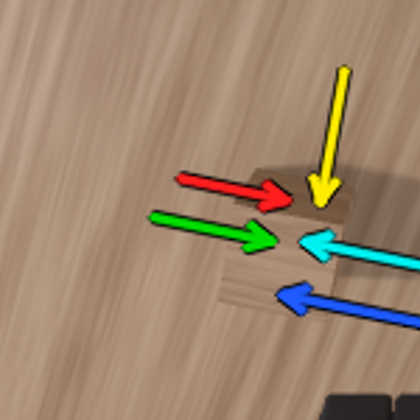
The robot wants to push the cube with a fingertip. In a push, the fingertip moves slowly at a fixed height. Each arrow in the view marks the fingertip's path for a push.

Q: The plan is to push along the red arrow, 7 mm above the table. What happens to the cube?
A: It slides, and turns clockwise by about 35° (seen from above).
